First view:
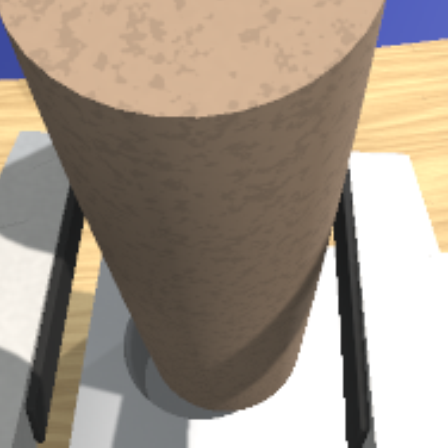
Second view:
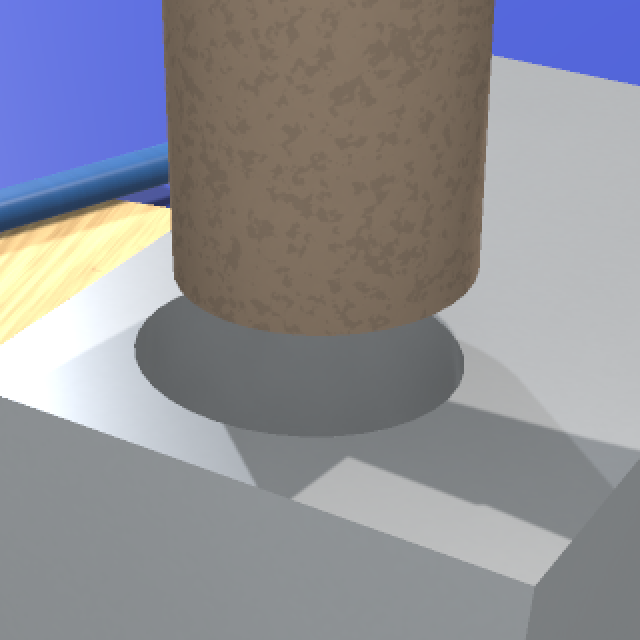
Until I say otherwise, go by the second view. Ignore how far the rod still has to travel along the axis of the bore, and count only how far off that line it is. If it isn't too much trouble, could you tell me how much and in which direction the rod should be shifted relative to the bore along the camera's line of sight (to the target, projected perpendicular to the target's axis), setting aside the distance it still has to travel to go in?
3.6 mm toward the camera
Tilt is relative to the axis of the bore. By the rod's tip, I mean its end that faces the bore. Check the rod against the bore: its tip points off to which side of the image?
Right
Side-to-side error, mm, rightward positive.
1.4 mm
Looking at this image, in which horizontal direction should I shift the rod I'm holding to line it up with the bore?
To the left.
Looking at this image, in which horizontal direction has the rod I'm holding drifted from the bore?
To the right.
